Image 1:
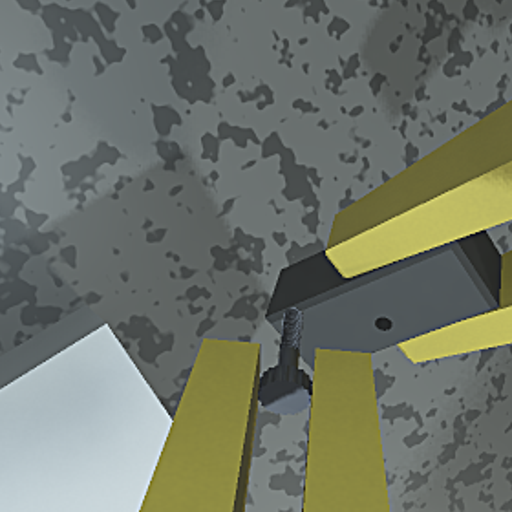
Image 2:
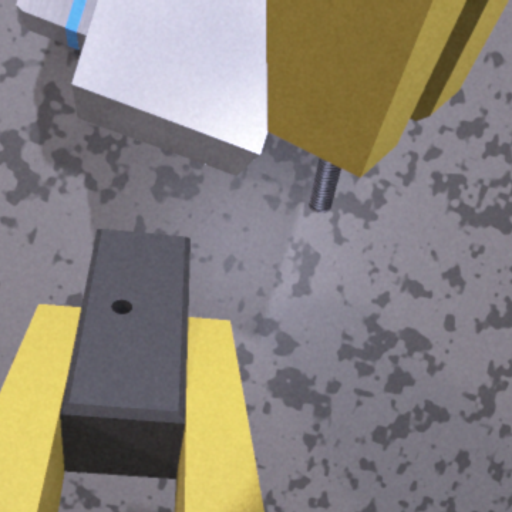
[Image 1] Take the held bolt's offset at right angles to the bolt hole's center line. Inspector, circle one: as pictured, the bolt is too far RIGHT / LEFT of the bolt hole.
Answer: Left
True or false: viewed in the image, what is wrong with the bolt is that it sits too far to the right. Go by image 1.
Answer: False
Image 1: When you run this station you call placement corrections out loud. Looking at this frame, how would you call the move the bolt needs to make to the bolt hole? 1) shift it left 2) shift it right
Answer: 2
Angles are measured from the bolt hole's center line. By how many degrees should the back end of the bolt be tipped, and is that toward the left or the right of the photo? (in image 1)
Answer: 7.5°, toward the left.
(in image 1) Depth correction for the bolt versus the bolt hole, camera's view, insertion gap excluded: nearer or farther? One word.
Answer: farther
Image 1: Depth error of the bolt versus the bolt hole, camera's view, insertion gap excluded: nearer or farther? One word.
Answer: nearer
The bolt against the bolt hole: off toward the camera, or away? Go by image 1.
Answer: toward the camera
